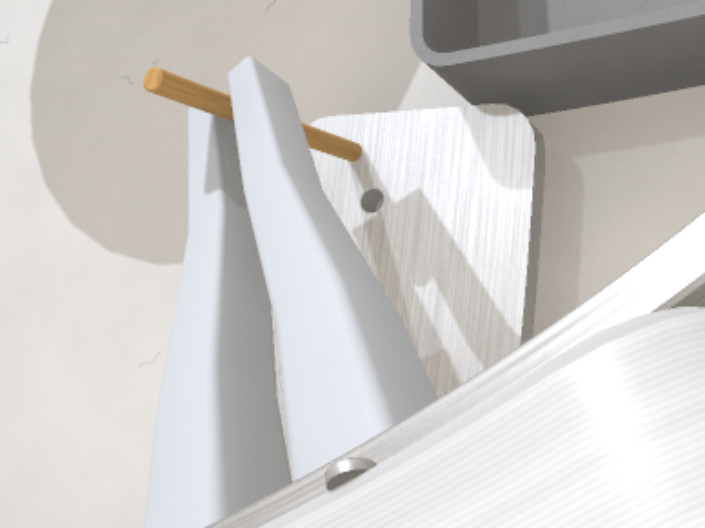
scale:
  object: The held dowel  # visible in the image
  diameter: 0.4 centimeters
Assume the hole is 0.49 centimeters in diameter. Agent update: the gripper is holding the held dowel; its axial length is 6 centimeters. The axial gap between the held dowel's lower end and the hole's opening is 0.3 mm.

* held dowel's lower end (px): (354, 152)
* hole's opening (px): (371, 200)
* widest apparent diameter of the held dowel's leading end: 20 px
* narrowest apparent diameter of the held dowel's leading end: 16 px
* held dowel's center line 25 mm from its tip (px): (283, 127)
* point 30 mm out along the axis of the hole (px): (293, 157)
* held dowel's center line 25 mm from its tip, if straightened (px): (290, 112)
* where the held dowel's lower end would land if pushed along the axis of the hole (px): (355, 152)
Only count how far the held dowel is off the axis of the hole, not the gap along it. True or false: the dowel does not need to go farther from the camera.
True
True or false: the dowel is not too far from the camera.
False
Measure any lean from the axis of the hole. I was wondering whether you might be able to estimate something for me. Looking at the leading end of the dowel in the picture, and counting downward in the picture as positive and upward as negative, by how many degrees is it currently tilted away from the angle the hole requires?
-7°
